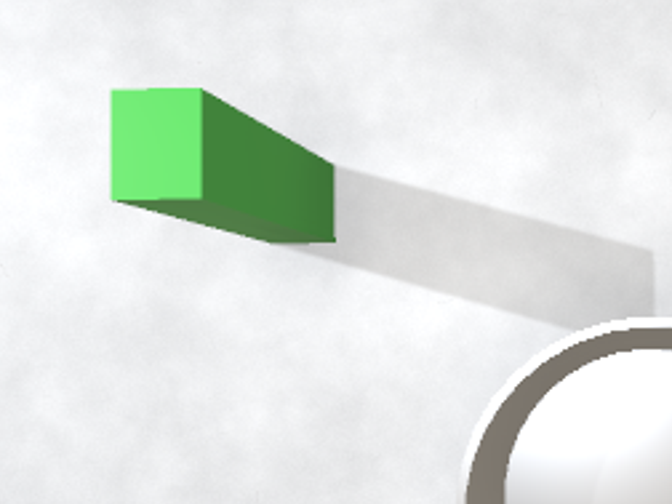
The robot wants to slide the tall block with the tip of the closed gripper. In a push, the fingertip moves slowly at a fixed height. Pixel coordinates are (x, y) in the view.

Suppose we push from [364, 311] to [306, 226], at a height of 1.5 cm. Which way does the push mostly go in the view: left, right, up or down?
up

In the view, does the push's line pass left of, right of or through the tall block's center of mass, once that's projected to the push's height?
Through it

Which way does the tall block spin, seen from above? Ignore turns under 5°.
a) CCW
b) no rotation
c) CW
b
